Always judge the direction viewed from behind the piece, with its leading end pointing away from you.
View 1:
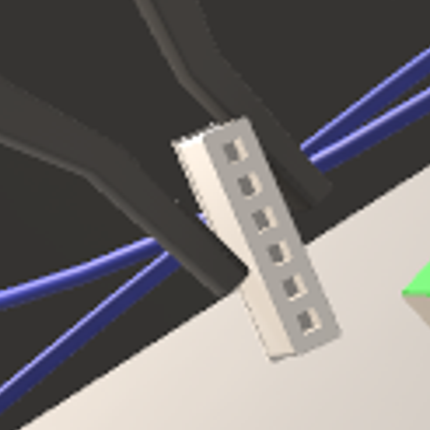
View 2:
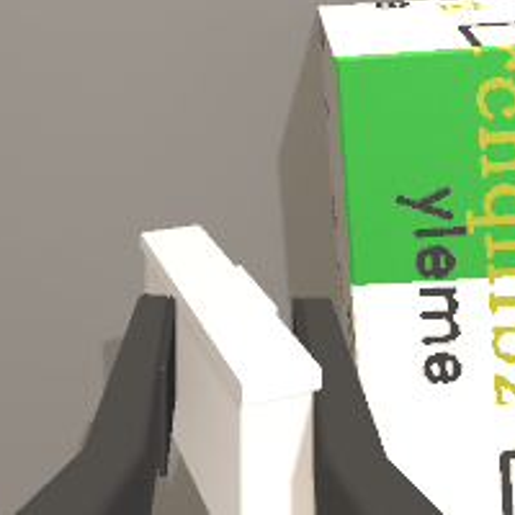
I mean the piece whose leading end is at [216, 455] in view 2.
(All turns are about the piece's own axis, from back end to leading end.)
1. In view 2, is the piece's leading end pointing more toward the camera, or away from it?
Away
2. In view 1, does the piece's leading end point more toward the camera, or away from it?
Toward
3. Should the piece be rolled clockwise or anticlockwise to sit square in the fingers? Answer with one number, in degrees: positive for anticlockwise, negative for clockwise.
-21
